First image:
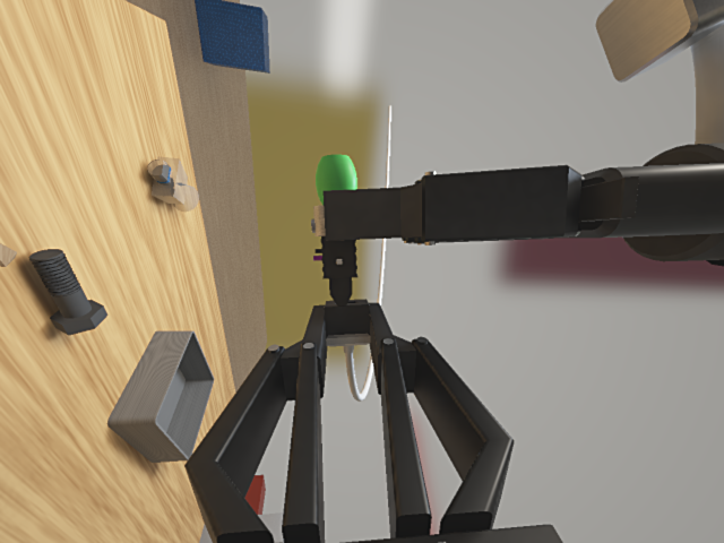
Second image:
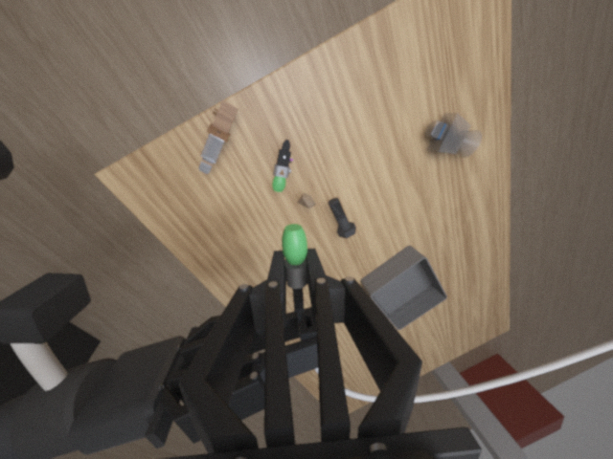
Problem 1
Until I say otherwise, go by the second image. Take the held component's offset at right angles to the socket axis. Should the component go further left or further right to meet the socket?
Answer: right

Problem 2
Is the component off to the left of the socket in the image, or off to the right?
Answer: It's off to the left.

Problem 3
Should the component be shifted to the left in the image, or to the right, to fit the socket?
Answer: It should be shifted to the right.

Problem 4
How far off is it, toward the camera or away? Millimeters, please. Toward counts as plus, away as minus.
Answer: -2.2 mm

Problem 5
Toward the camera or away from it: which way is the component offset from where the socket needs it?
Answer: Away

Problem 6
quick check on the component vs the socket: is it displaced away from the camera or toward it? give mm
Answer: away from the camera, 2.2 mm
